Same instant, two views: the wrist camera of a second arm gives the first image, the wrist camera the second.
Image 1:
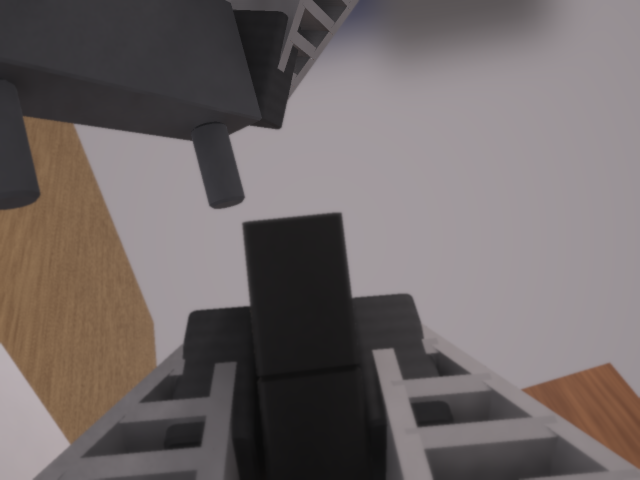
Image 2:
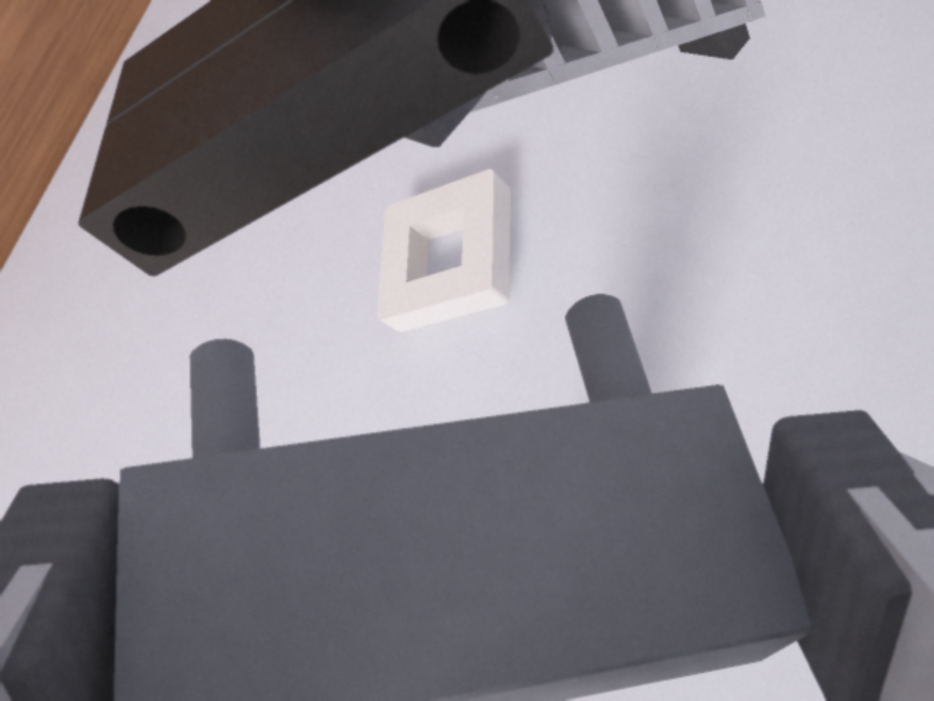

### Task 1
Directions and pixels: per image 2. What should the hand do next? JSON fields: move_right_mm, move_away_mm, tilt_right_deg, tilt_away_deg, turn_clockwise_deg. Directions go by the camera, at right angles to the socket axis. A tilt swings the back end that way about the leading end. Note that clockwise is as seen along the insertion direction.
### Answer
{"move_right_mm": -12.5, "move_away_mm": -19.2, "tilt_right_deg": -7, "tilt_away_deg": -6, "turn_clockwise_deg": -34}

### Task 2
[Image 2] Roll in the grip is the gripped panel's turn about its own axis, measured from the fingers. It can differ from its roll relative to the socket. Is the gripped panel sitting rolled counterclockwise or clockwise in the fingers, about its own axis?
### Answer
Clockwise

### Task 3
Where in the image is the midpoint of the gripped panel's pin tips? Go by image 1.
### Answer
(142,204)

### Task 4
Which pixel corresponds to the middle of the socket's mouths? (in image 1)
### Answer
(289,248)

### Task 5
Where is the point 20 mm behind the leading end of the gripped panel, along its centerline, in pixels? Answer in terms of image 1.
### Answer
(113,88)

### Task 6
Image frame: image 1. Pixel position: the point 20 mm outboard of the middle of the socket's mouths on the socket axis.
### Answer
(276,128)

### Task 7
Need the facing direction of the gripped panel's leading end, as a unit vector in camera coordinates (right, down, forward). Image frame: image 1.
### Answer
[0.26, 0.96, -0.09]

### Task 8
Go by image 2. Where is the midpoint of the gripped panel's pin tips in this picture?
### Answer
(413,329)

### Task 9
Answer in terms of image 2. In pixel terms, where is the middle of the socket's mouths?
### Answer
(299,143)

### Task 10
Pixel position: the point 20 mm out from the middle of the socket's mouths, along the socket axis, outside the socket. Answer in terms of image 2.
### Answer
(291,283)

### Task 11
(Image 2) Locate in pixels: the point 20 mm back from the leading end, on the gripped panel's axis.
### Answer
(442,485)

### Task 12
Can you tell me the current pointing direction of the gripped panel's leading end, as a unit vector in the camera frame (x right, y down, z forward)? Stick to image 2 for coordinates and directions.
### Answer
[-0.19, -0.84, 0.50]

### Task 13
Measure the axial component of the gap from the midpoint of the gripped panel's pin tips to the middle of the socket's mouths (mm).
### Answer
9.9

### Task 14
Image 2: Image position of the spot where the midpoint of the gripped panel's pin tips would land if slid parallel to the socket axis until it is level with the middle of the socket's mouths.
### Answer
(410,268)

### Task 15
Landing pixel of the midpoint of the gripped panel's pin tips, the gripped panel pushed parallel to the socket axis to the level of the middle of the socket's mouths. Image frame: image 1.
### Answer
(146,264)

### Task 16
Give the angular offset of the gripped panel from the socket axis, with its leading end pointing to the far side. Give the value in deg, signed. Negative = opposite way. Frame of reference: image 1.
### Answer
1
